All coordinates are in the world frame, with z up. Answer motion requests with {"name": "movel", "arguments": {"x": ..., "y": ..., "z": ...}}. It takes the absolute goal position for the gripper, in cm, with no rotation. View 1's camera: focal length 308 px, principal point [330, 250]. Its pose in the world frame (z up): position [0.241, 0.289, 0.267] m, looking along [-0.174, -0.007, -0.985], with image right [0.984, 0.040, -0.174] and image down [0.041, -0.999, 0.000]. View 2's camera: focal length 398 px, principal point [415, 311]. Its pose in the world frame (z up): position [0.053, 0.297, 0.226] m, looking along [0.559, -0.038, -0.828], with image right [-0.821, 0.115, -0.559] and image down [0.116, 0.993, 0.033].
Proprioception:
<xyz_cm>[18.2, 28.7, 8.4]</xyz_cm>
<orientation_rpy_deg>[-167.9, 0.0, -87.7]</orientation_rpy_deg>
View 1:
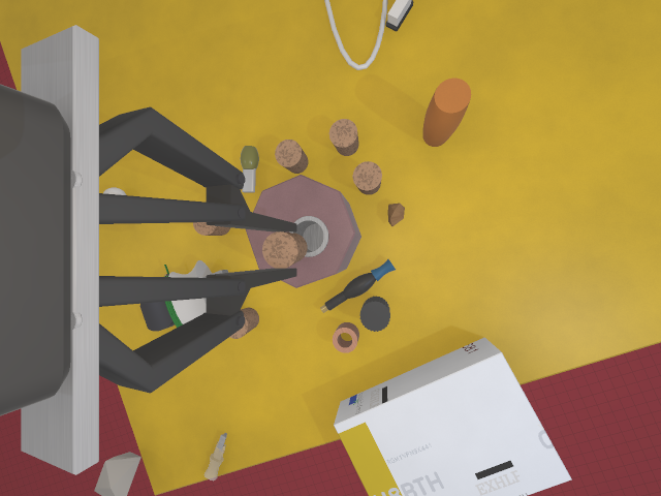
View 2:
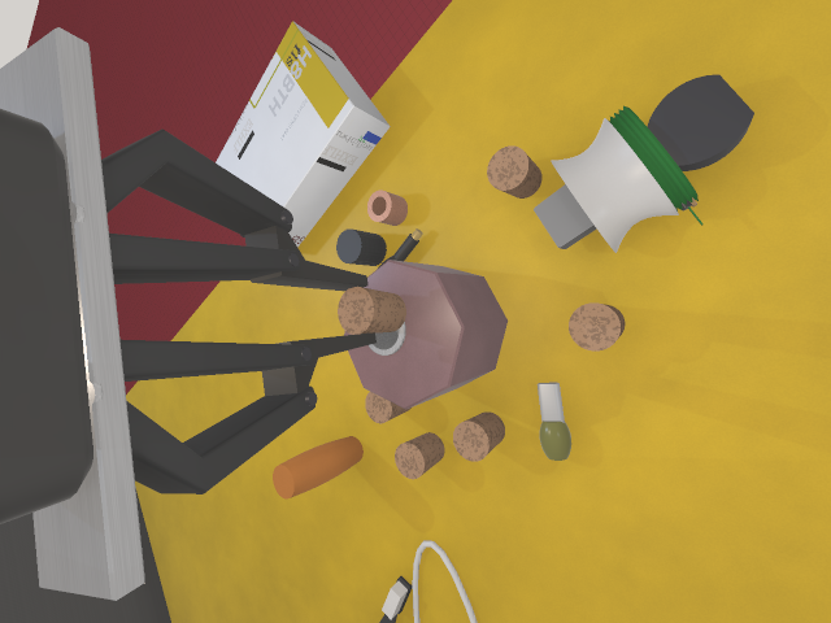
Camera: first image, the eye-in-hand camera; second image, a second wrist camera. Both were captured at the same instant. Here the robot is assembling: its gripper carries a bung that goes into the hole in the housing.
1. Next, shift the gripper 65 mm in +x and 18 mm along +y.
{"name": "movel", "arguments": {"x": 24.7, "y": 30.5, "z": 8.4}}
